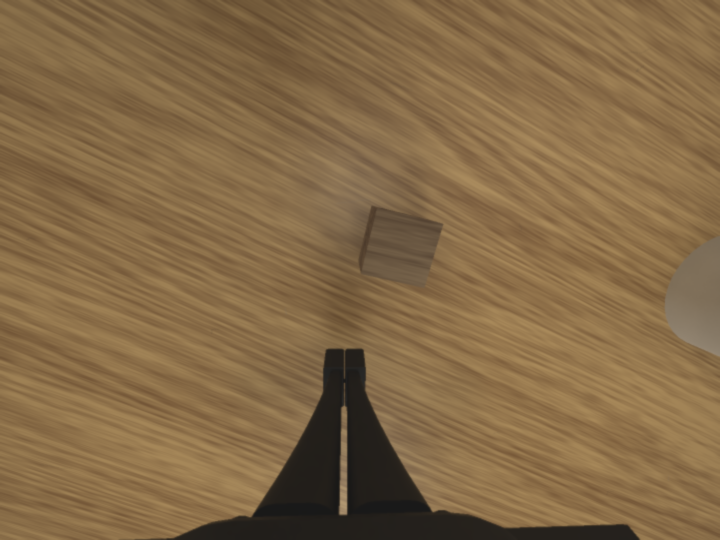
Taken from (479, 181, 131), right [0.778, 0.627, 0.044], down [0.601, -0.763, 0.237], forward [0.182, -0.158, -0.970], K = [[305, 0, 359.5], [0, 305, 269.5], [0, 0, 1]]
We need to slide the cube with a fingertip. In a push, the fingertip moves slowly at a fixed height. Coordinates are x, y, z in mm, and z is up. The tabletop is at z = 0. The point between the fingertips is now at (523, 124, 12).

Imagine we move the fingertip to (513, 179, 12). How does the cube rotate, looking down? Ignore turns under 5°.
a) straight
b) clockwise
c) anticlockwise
c
